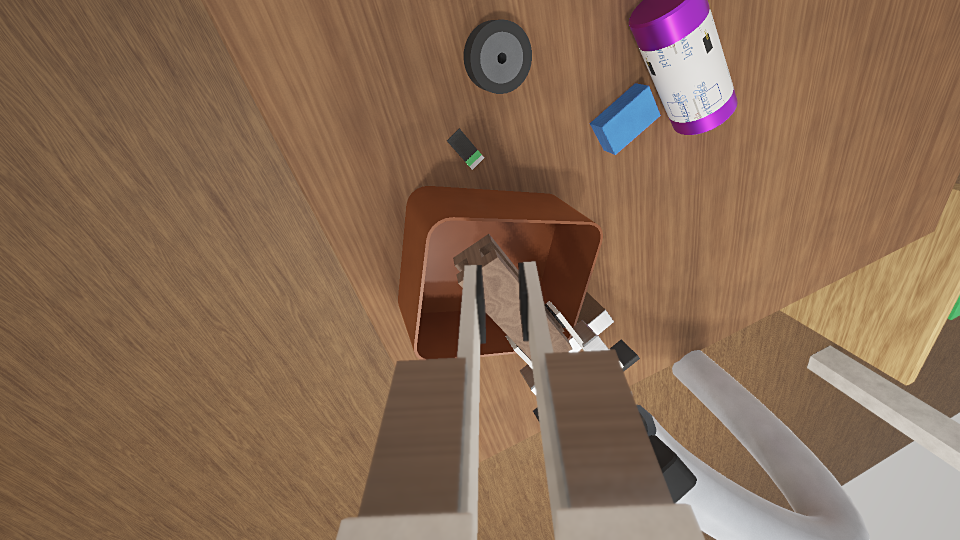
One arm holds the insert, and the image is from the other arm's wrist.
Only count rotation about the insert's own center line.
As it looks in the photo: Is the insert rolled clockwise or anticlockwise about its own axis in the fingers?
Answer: clockwise
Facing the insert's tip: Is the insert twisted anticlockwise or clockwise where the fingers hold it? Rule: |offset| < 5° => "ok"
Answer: clockwise
